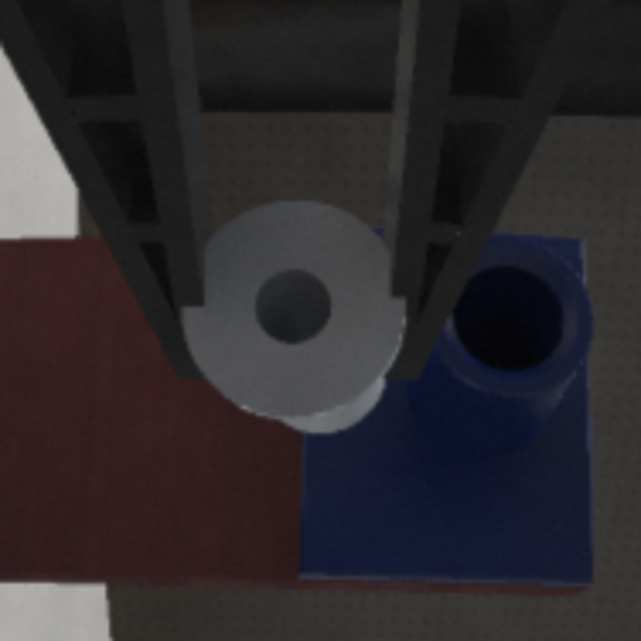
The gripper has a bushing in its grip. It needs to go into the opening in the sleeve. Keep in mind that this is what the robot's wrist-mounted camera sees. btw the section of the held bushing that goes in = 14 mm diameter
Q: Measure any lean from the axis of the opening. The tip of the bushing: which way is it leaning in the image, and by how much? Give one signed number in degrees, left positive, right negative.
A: -3°
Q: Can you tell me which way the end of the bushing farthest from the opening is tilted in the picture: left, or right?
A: Left
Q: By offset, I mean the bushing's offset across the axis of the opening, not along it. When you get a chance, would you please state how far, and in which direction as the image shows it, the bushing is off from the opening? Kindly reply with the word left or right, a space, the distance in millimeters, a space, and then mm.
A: left 19.7 mm
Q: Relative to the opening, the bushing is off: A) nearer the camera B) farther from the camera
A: A
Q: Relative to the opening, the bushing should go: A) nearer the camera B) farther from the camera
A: B
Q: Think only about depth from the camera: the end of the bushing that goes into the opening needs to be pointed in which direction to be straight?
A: Toward the camera
